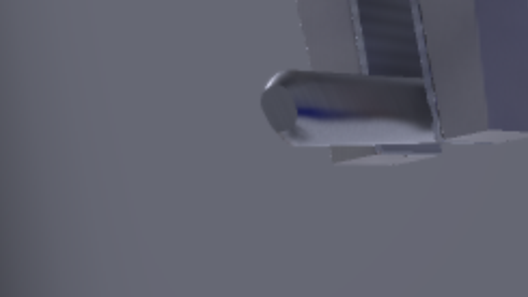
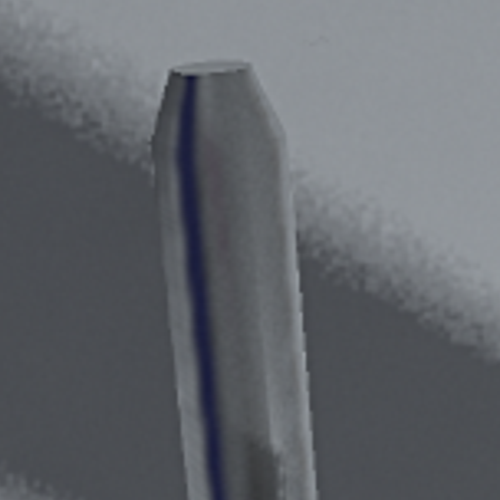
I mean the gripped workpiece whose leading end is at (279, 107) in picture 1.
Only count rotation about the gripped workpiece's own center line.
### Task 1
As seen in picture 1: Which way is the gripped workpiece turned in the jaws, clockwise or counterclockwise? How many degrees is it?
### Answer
Counterclockwise, 17.0 deg

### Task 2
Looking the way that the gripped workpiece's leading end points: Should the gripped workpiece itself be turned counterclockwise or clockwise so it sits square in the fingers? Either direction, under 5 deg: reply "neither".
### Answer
Counterclockwise

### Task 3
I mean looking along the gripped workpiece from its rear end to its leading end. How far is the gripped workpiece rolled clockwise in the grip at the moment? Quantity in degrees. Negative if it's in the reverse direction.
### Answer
17.0
